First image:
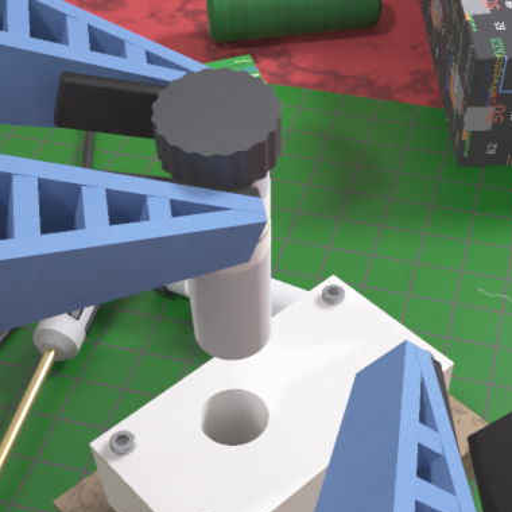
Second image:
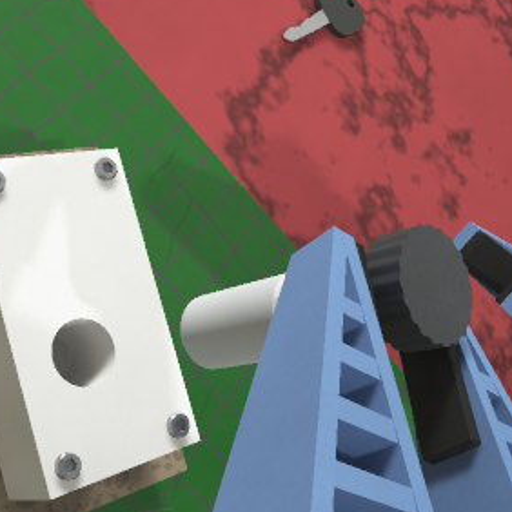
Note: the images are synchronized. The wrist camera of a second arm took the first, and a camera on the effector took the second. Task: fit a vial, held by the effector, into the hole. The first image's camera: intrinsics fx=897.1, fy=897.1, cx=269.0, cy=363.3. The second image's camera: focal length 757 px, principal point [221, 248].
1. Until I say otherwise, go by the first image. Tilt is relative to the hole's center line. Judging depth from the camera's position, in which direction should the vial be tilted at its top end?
Away from the camera's position
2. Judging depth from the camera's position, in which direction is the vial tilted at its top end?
Toward the camera's position
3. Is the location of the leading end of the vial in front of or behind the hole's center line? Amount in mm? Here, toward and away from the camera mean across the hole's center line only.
In front, 9 mm
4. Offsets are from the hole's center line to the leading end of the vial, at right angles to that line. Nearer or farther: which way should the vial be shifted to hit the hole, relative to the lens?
Farther
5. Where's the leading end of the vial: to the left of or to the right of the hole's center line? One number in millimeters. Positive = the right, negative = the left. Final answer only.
+1
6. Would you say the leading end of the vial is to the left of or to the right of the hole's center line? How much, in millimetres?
Right, 1 mm
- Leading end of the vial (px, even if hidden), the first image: [233, 331]
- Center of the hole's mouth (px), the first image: [234, 416]
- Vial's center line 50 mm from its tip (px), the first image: [218, 132]
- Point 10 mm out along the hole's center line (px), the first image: [231, 390]
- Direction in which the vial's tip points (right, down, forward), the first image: [0.01, 0.55, 0.84]
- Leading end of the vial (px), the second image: [206, 332]
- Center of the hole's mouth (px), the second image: [84, 352]
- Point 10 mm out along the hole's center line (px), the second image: [102, 345]
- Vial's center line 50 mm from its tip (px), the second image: [414, 289]
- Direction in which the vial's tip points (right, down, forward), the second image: [-0.64, 0.21, 0.73]
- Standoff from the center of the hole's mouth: 40 mm
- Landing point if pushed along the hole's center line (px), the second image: [116, 360]
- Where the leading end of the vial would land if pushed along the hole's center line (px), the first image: [242, 446]
